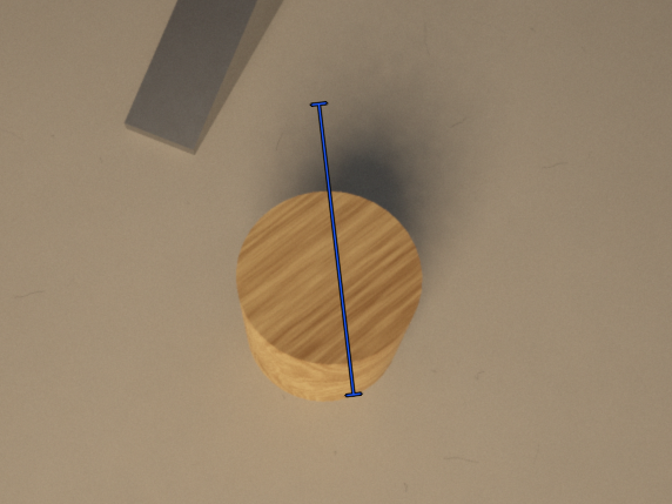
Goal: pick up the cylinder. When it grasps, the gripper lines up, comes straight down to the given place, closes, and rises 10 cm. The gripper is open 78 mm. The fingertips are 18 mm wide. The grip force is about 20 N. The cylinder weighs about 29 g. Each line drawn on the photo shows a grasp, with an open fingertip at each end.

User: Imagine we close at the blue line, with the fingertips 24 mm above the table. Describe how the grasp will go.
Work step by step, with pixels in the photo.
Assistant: Open fingertips: [318, 103] and [353, 394]
Way in: clear.
The fingers overlap it by 13 mm from their tips.
Width at the pads: 40 mm
Once gripped, the pads press on it head-on.
Weight: about 29 g
Center of mass: [325, 301], 4 mm horizontally from the middle of where it's gripped
The pads can hold that.
Answer: It's held firmly, and lifts cleanly.
